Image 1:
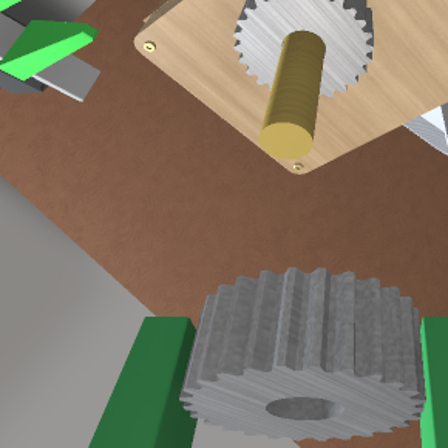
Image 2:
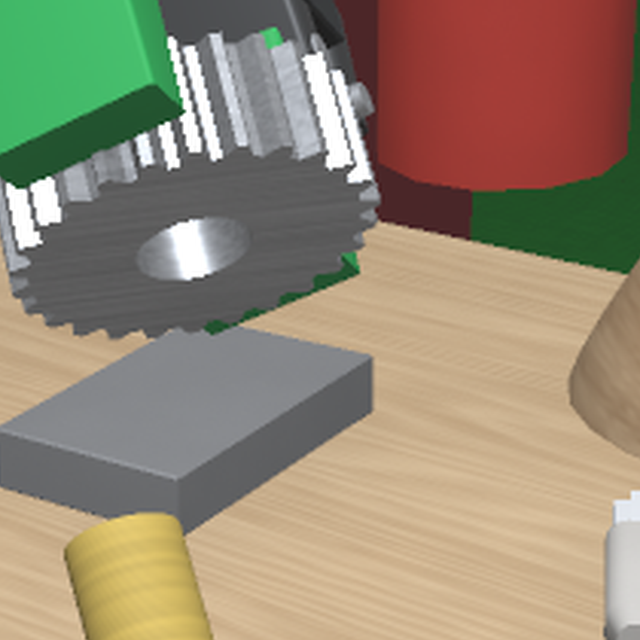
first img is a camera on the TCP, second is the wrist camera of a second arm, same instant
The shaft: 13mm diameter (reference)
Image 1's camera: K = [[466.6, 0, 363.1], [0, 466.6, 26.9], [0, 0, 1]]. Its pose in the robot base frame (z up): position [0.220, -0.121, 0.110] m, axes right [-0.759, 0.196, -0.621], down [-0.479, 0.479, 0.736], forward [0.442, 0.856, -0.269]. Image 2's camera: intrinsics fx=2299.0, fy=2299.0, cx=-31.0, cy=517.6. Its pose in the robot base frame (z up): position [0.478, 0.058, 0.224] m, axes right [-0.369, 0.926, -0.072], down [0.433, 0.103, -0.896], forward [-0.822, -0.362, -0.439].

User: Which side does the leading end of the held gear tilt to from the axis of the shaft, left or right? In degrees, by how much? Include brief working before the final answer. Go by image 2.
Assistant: Leading end at (194, 249)
10 mm back along its center line: (176, 174)
If it were straight, that would be at (172, 175)
The difference has a component of 4.8 px right
At about 8.76 px/mm, that's 4.8 / 8.76 = 0.5 mm
Its rear end leans asin(0.5 / 10) = 3° that way, so its leading end points left
Answer: 3° left
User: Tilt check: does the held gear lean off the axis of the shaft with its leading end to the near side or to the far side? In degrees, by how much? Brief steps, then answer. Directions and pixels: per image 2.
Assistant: Leading end at (194, 249)
10 mm back along its center line: (176, 174)
If it were straight, that would be at (172, 175)
The difference has a component of 0.4 px to the near side
At about 4.38 px/mm, that's 0.4 / 4.38 = 0.1 mm
Its rear end leans asin(0.1 / 10) = 1° that way, so its leading end points to the far side
Answer: 1° to the far side
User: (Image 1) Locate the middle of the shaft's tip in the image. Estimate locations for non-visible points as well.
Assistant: (285, 141)
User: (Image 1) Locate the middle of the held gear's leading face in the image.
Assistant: (311, 319)
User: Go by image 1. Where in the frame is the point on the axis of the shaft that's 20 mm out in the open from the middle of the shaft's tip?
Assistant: (271, 216)
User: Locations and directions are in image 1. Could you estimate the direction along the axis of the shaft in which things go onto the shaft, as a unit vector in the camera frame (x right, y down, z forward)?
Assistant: [0.01, -0.56, 0.83]
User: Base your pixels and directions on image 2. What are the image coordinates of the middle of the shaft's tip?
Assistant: (122, 540)
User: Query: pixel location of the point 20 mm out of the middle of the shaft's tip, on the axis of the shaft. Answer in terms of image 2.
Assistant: (77, 378)
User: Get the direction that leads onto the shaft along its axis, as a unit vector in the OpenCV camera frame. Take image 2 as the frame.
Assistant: [0.22, 0.89, -0.39]
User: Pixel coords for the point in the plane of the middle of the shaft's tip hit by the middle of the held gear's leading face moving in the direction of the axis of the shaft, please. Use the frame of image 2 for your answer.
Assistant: (274, 507)
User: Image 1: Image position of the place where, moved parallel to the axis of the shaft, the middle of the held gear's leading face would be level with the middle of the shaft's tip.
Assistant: (324, 181)
